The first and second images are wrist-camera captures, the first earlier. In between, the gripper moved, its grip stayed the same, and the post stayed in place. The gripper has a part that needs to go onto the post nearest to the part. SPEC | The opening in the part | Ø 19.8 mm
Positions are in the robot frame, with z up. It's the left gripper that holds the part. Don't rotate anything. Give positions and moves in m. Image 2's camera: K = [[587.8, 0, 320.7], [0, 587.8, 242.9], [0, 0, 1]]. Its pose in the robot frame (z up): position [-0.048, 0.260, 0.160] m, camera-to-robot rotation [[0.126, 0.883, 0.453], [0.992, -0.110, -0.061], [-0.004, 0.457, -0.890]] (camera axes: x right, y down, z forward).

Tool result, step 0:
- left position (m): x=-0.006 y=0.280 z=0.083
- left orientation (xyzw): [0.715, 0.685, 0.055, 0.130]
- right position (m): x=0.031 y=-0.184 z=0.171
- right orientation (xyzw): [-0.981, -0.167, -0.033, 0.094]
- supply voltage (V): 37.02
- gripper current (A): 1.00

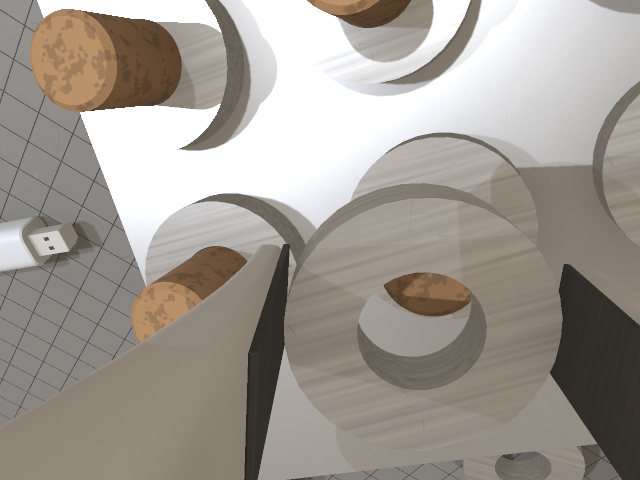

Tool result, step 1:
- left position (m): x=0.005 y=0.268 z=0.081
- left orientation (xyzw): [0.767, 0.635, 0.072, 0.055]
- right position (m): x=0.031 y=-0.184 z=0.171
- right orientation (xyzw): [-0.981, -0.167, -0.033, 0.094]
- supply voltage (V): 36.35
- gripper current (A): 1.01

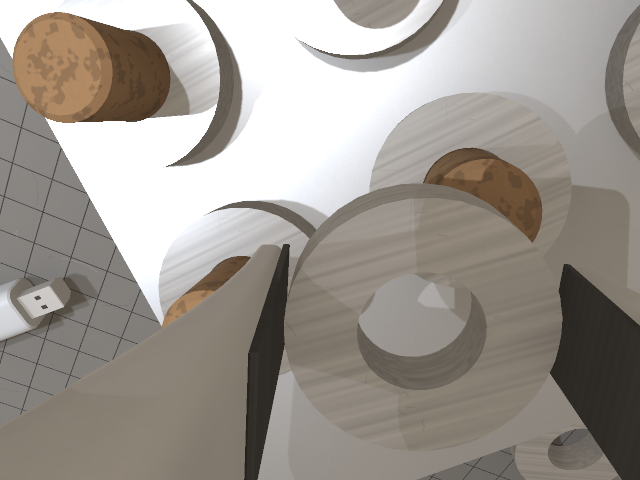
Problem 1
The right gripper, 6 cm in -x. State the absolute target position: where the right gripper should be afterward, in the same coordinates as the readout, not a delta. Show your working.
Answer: Now at x=0.031 y=-0.184 z=0.171
Move by x=-0.060 y=0.000 z=0.000
x: 0.031 - 0.060 = -0.029
y: -0.184 + 0.000 = -0.184
z: 0.171 + 0.000 = 0.171
=> x=-0.029 y=-0.184 z=0.171
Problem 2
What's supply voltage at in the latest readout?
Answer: 36.35 V
